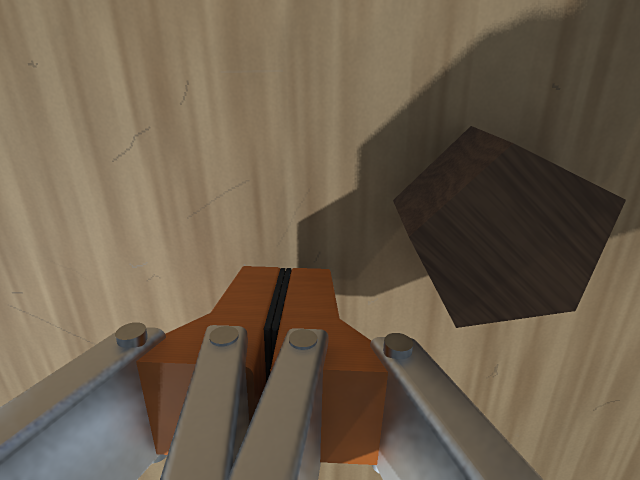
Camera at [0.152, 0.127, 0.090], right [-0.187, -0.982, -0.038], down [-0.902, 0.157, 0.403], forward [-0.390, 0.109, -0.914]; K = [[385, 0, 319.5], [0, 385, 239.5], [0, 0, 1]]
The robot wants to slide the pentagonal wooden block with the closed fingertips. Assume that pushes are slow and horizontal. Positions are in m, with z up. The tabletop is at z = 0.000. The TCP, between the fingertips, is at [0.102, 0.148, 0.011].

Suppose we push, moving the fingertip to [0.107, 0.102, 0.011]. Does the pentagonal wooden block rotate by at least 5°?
Yes.
